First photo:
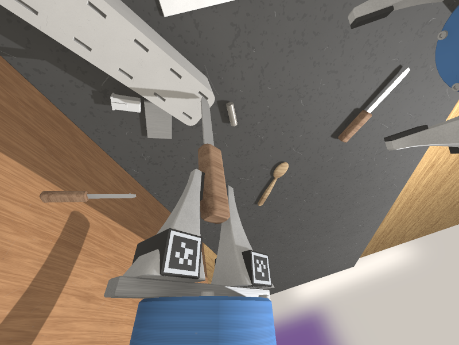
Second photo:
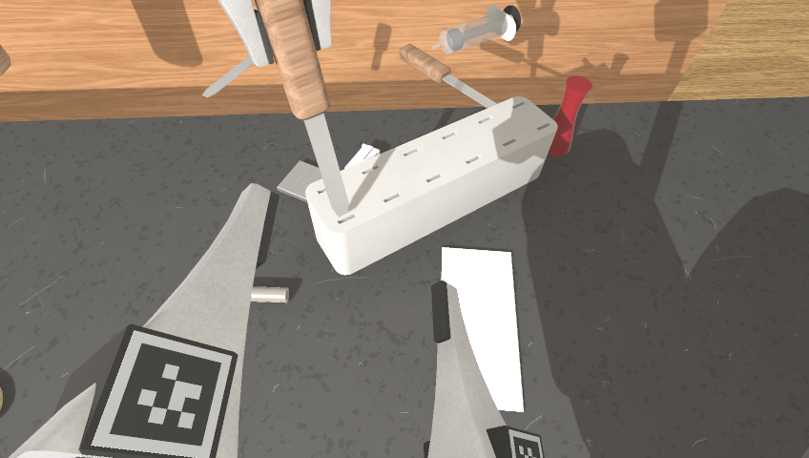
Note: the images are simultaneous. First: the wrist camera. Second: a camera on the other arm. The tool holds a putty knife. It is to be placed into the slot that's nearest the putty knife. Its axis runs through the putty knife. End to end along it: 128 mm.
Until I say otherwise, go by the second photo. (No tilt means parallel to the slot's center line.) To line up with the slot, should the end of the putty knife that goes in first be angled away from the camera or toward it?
away
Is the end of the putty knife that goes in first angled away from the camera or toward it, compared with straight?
toward
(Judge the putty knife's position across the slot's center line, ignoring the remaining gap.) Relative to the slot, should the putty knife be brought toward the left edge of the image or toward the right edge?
It should be brought toward the right edge.
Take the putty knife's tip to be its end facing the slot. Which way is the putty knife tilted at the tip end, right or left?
Right
